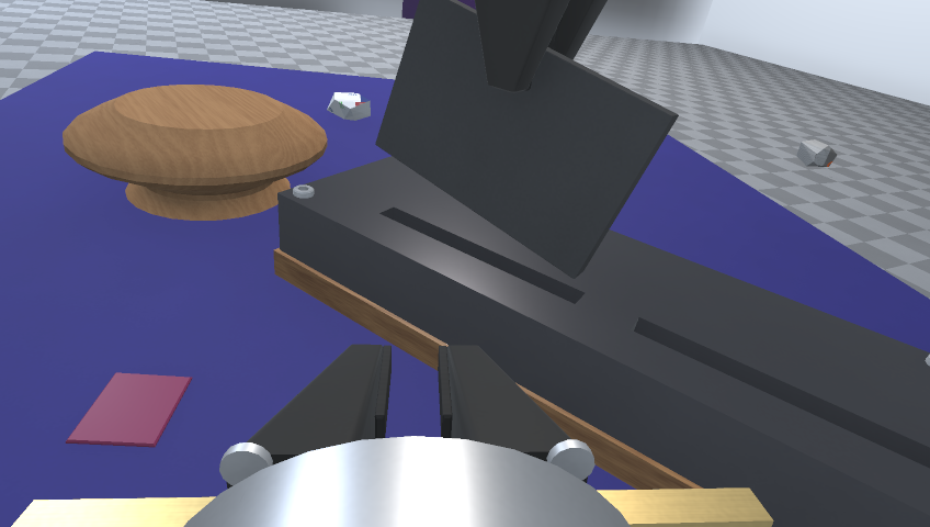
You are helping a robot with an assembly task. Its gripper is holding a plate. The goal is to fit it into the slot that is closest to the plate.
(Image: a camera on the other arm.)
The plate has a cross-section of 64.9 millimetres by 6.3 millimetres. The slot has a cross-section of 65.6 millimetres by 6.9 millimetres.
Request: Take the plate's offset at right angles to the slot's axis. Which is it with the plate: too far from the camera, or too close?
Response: Too close to the camera, 5.6 mm.

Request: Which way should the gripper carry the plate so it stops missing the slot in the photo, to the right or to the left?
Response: It should carry it to the right.

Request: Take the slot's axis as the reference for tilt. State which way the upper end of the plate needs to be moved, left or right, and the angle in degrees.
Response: Left, 13 degrees

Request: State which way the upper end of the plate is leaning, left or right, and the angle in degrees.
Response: Right, 13 degrees
